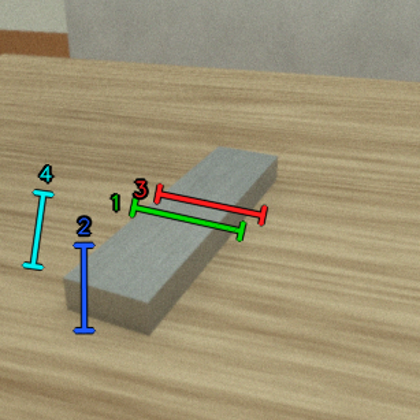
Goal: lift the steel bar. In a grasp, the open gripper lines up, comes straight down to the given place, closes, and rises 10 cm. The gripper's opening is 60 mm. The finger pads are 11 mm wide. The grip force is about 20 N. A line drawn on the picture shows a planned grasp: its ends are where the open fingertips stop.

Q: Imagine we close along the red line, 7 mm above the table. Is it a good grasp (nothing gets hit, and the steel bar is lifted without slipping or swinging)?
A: Yes
